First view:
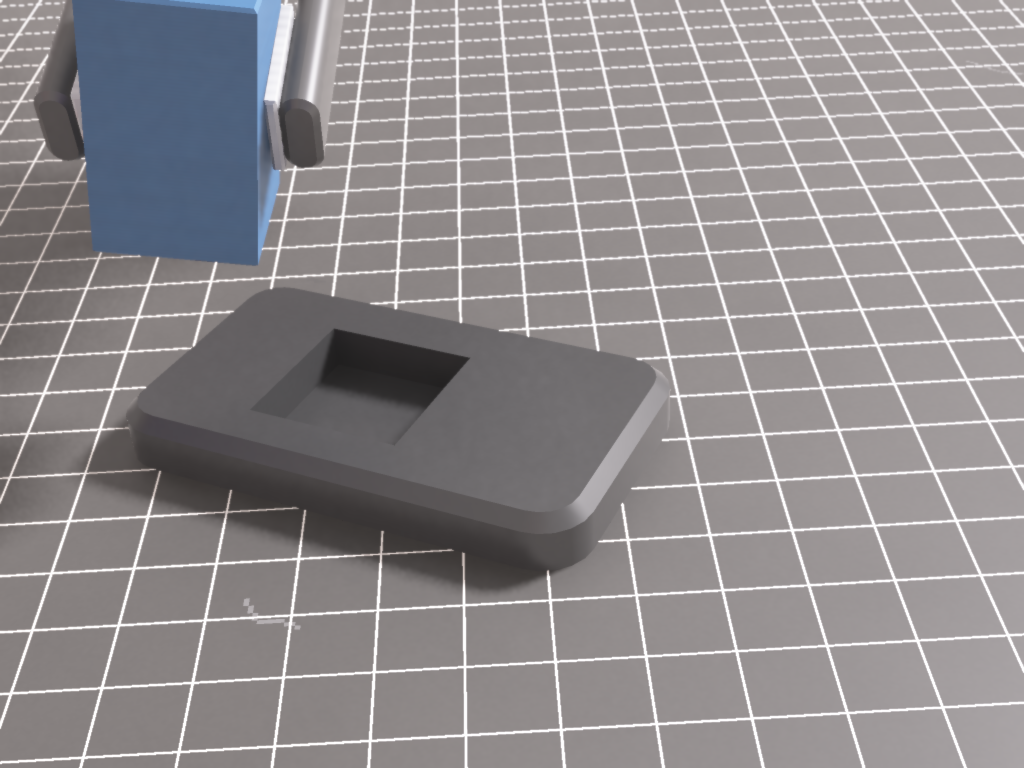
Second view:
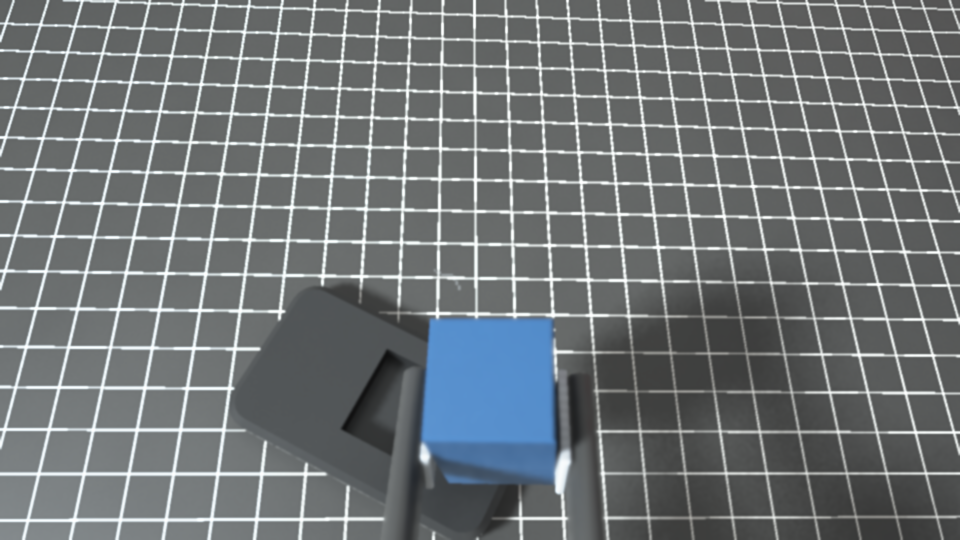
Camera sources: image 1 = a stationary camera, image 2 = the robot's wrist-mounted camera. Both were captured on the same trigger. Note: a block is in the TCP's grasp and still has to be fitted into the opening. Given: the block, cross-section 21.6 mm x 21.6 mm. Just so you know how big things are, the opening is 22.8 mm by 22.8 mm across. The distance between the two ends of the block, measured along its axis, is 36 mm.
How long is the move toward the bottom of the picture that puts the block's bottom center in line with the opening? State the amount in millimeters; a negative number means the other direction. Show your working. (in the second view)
Bottom at (502, 432), opening at (404, 408)
Gap along the axis ≈ 22.4 mm
Pushed straight in, it lands at (494, 449)
Its miss has a component of 39.6 px toward the bottom of the picture
Scale that way ≈ 4.14 px/mm
Offset = 39.6 / 4.14 = 9.6 mm
=> -9.6
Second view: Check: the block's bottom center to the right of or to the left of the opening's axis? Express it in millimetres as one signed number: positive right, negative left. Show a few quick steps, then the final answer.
Bottom at (502, 432), opening at (404, 408)
Gap along the axis ≈ 22.4 mm
Pushed straight in, it lands at (494, 449)
Its miss has a component of 90.4 px right
Scale that way ≈ 4.11 px/mm
Offset = 90.4 / 4.11 = 22.0 mm
=> 22.0
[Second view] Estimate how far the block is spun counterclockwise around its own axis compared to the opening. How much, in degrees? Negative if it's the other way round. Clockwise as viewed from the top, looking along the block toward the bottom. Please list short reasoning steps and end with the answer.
Across its bottom, its midline runs from (454, 431) to (551, 432)
Matched to the opening, that would run from (459, 411) to (547, 453)
So it's rolled about 25° counterclockwise
=> 25
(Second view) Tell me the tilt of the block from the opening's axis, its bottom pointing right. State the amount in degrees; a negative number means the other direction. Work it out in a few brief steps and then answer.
Bottom at (502, 432)
30 mm back along its center line: (492, 388)
If it were straight, that would be at (517, 399)
The difference has a component of 24.9 px left
At about 5.74 px/mm, that's 24.9 / 5.74 = 4.3 mm
Its top leans asin(4.3 / 30) = 8° that way, so its bottom points right
=> 8
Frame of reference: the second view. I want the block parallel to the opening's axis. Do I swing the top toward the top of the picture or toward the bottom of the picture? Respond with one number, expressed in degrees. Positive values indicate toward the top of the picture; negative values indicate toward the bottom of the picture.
-4
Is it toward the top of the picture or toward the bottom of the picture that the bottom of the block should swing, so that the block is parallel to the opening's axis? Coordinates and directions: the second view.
up
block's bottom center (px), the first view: (190, 218)
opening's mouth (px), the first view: (362, 383)
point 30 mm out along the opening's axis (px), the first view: (338, 190)
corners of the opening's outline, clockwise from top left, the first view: (249, 409), (333, 328), (470, 357), (394, 445)
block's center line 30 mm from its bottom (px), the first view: (183, 13)
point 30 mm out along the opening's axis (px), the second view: (398, 377)
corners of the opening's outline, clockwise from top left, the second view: (387, 348), (467, 389), (423, 473), (340, 429)
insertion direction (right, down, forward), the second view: [-0.06, 0.40, 0.92]
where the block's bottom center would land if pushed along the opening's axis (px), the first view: (215, 354)
